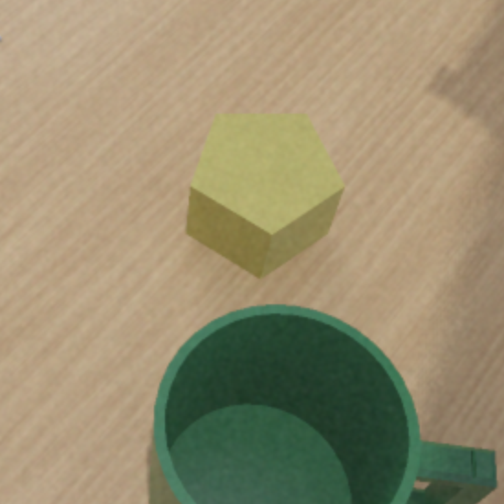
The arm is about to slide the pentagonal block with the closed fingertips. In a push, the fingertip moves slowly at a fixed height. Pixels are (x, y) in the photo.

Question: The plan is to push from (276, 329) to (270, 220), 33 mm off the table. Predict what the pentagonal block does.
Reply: It slides along with almost no turn.
